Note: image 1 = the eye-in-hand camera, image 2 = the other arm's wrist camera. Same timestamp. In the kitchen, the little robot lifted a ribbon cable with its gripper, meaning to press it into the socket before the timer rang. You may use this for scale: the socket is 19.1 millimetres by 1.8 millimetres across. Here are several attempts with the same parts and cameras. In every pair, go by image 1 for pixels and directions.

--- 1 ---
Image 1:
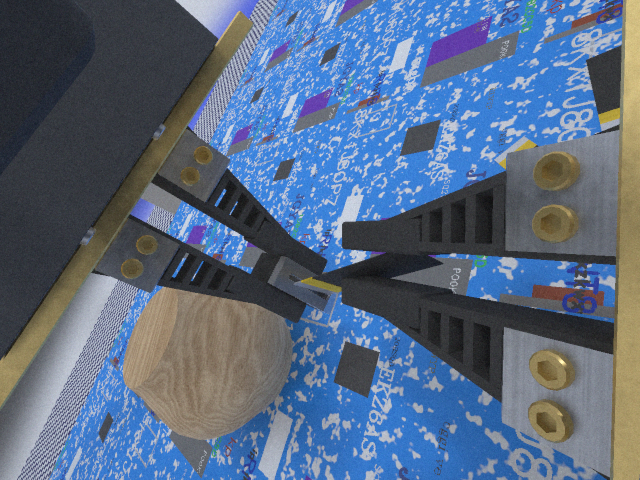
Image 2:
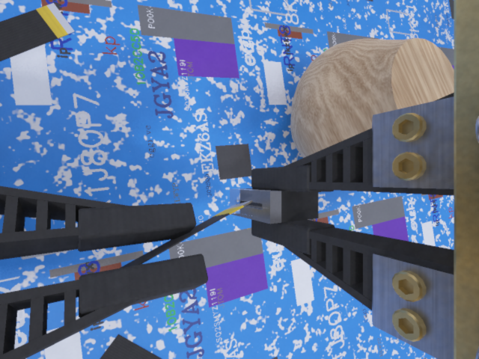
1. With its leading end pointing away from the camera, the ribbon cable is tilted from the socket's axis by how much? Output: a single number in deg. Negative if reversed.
-5
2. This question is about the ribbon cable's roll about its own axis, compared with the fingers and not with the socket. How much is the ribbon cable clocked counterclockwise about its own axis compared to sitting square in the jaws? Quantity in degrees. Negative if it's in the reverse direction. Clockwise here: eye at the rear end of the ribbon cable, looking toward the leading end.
-19
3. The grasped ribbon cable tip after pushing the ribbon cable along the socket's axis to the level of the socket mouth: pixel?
(309, 287)

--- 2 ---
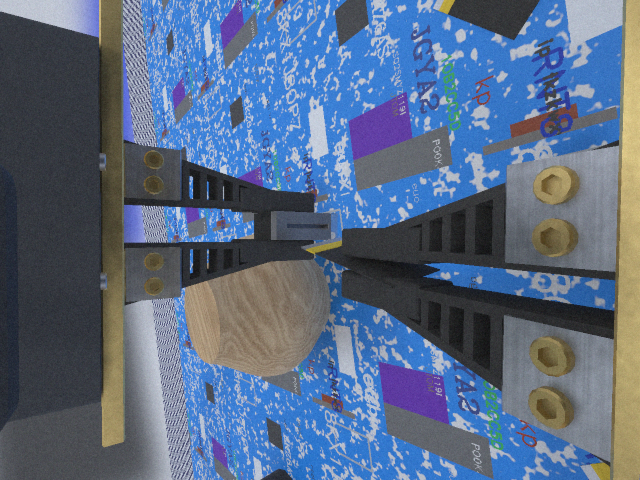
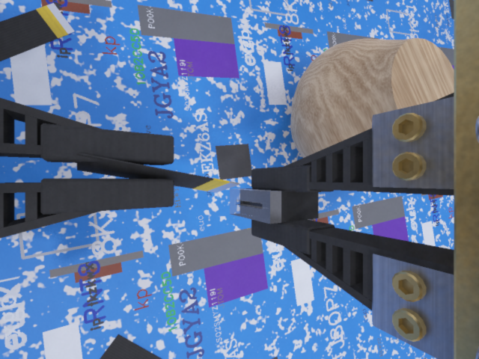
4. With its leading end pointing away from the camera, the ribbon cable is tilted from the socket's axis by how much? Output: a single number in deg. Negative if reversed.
0
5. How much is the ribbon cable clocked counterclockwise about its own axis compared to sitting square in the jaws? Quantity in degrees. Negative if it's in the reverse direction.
12
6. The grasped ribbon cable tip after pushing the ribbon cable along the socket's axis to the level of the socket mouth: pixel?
(310, 241)

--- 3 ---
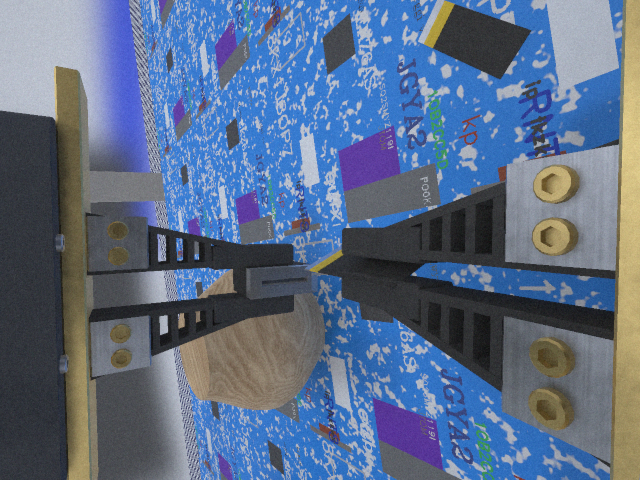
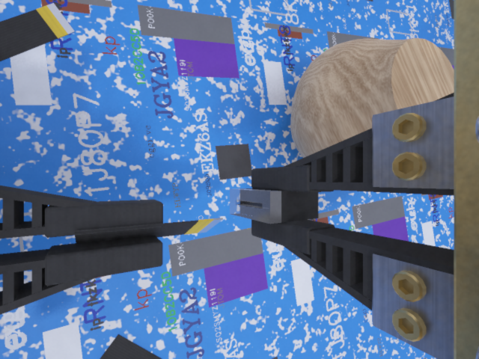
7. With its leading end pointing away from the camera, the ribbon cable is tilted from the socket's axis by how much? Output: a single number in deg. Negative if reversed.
0
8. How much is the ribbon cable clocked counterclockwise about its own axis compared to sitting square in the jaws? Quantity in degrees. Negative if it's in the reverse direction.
27
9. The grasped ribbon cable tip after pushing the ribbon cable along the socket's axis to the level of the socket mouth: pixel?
(312, 256)

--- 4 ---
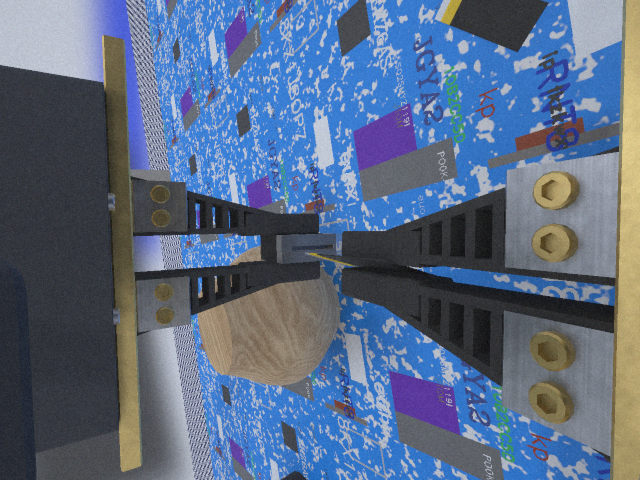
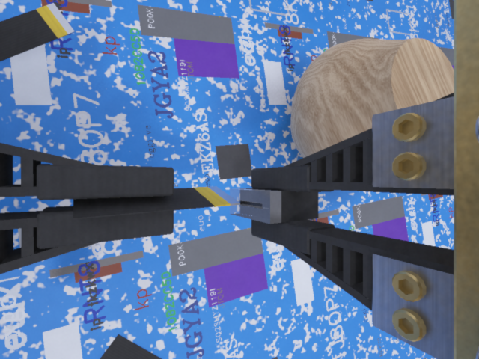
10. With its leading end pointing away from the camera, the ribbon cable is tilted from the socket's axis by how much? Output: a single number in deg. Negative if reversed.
2
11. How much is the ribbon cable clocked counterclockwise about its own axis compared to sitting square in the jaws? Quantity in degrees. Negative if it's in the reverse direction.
-16
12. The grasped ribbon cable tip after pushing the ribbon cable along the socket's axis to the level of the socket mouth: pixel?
(314, 257)

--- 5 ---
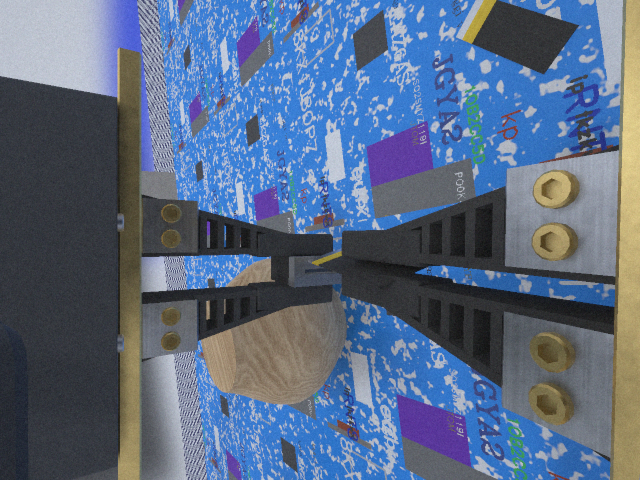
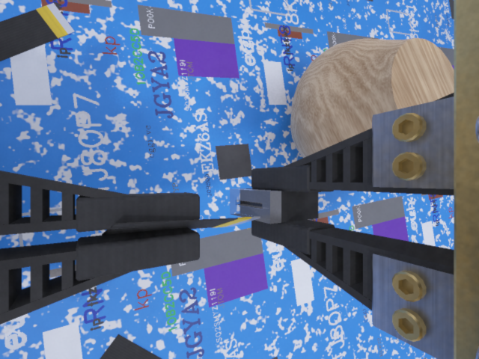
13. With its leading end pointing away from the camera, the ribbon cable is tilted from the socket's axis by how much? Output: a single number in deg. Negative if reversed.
5
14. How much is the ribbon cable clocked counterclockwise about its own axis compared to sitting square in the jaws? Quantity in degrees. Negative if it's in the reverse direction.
18
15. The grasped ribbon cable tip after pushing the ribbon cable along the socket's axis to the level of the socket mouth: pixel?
(327, 253)

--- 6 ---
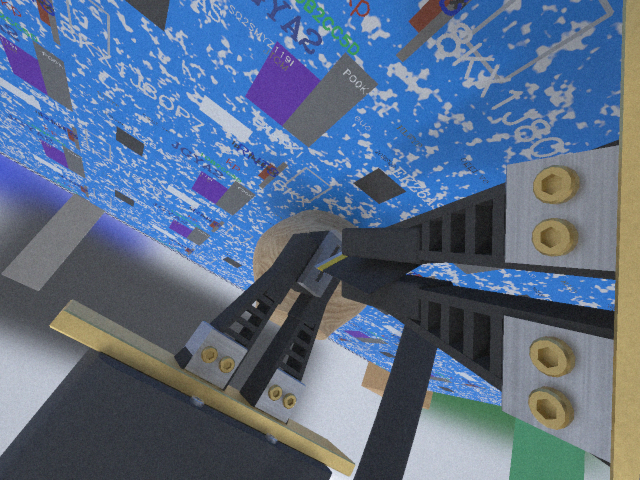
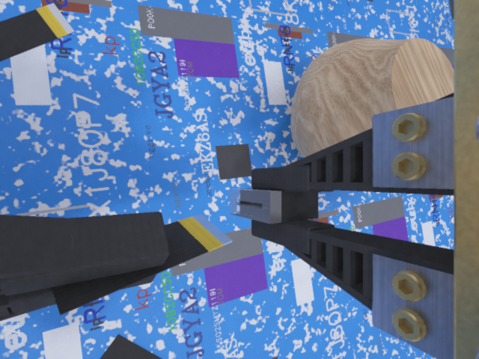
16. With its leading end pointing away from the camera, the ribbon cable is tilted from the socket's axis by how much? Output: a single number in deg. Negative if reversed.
14
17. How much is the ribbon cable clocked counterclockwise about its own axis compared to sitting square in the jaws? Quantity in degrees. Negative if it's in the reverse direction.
27
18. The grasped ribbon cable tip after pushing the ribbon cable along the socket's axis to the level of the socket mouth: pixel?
(315, 255)
